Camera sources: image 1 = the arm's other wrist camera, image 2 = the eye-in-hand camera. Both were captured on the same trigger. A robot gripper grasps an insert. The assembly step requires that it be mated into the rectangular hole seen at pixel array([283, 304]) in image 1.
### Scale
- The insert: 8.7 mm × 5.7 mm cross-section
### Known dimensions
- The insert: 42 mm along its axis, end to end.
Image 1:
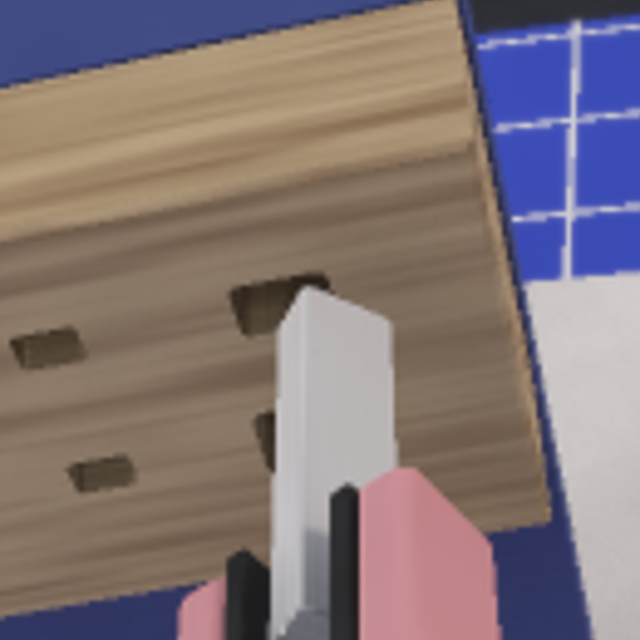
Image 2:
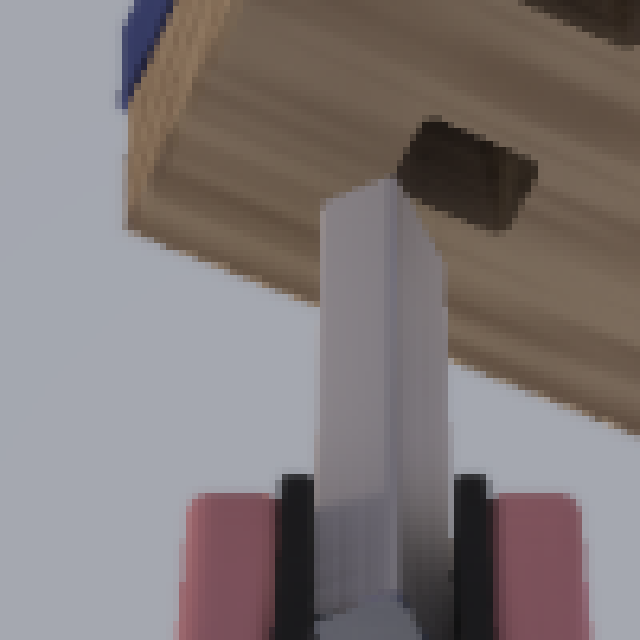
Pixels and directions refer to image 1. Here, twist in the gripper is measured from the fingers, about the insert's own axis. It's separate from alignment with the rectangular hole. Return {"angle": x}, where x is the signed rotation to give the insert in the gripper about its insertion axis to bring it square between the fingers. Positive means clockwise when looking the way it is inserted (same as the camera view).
{"angle": 25}
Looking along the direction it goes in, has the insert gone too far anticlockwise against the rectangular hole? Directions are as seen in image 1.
No
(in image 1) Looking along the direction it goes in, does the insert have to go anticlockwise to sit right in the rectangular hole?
Yes
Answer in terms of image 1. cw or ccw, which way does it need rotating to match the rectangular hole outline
ccw
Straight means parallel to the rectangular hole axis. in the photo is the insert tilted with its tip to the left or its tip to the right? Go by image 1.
right
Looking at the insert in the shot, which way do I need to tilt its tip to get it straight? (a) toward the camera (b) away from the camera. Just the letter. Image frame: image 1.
a
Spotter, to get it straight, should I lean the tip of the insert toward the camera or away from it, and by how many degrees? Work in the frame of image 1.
Toward the camera, 8°
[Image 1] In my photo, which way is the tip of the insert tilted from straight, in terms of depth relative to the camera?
Away from the camera
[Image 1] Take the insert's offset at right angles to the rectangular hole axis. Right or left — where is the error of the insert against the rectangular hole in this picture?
Right
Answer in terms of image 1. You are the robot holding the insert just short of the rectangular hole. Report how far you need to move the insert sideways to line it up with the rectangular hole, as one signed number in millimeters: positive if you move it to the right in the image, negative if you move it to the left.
-5 mm
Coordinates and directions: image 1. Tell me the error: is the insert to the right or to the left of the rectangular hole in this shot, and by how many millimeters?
To the right, 5 millimeters
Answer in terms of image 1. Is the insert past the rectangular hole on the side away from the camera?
No
